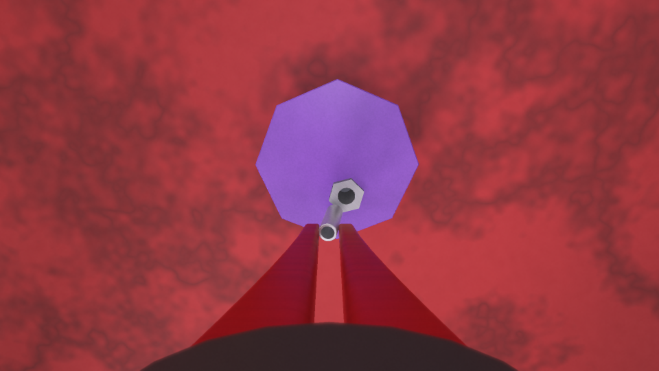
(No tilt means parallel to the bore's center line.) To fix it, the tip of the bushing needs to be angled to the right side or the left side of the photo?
It needs to be angled to the left side.
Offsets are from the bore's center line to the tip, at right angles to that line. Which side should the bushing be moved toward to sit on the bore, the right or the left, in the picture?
right
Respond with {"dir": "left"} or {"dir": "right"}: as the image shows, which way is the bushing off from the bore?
{"dir": "left"}
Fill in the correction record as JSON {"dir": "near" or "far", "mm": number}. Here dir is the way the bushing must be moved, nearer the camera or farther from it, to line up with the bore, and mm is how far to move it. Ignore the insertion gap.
{"dir": "near", "mm": 6.1}
